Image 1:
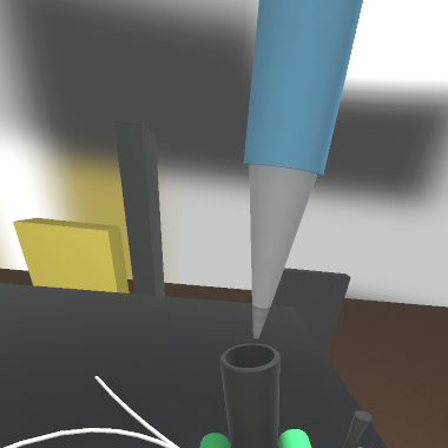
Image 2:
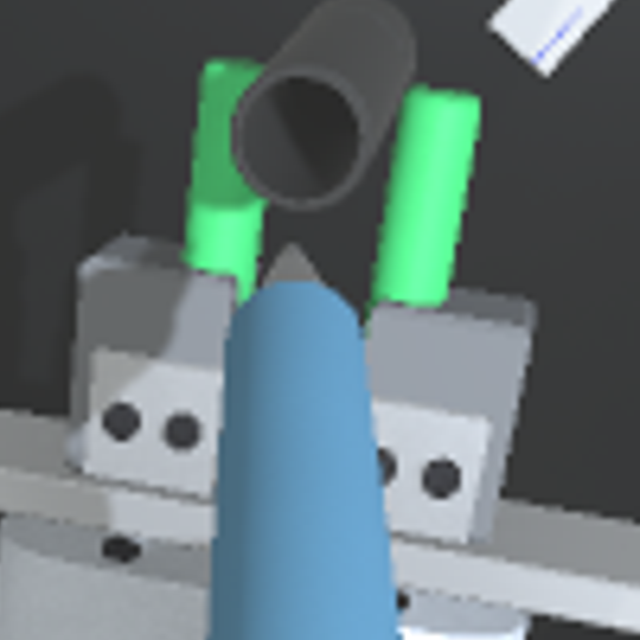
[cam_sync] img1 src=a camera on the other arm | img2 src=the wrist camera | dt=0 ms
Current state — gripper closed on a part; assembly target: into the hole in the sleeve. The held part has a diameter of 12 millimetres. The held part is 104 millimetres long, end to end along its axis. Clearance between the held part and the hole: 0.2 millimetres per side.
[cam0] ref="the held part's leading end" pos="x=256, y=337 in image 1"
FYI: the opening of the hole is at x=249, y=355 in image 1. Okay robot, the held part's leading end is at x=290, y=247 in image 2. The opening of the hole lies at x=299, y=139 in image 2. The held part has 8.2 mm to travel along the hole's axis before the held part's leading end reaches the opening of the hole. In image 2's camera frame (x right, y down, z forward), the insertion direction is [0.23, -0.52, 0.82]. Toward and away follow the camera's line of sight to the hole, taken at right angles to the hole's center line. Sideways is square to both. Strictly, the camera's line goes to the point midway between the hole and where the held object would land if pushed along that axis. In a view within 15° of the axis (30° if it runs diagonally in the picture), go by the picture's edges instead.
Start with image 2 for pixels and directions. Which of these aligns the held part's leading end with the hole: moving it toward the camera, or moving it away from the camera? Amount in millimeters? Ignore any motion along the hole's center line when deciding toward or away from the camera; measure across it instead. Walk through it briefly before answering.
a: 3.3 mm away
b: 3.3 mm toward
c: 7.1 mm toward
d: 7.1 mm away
Image 2: leading end at x=290, y=247, hole at x=299, y=139
Image 1: leading end at x=256, y=337, hole at x=249, y=355
Let g be the gap along the axis, d the offset away from image 2's camera, and s the offset to the right in image 2
s ≈ 4.9 mm
In image 2 it looks 8.9 mm out along the axis: 0.3 g + 0.95 d - 0.05 s = 8.9
In image 1 it looks 3.6 mm out along the axis: 0.9 g - 0.4 d - 0.18 s = 3.6
Solving: g = 8.1 mm, d = 7.1 mm
=> c
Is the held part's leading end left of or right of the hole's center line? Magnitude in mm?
right, 4.9 mm
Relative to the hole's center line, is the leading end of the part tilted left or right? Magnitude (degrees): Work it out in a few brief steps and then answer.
Leading end at x=290, y=247
50 mm back along its center line: x=298, y=470
If it were straight, that would be at x=172, y=457
The difference has a component of 112.8 px right
At about 13.43 px/mm, that's 112.8 / 13.43 = 8.4 mm
Its rear end leans asin(8.4 / 50) = 10° that way, so its leading end points left
=> left, 10°
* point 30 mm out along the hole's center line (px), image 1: x=241, y=204
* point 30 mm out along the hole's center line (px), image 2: x=240, y=228
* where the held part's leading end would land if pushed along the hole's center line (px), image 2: x=304, y=223
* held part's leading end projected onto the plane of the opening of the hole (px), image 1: x=257, y=372
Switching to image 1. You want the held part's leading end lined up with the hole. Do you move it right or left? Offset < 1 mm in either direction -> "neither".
left
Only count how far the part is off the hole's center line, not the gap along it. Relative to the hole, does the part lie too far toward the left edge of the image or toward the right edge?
It lies too far toward the right edge.
